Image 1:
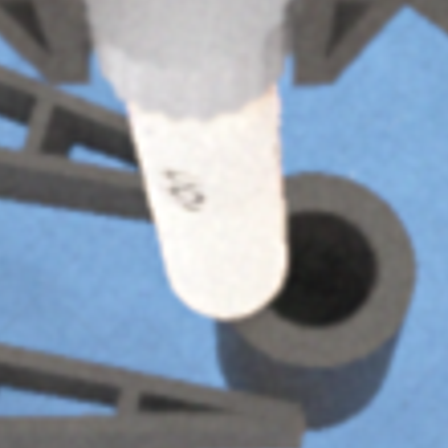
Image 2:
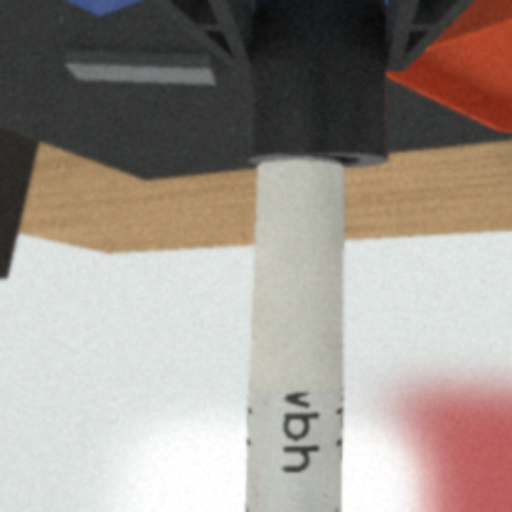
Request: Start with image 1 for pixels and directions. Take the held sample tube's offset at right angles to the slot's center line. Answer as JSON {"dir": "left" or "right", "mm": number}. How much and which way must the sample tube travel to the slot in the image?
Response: {"dir": "right", "mm": 14.1}

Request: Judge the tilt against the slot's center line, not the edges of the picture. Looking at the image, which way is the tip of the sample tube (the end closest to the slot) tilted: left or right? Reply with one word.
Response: right

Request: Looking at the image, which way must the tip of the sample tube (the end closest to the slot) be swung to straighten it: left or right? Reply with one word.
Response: left

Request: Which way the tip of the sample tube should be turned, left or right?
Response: It should be turned to the left.

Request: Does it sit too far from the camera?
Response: No.

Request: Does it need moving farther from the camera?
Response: Yes.

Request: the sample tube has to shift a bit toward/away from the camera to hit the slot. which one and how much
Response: away, 1.3 mm
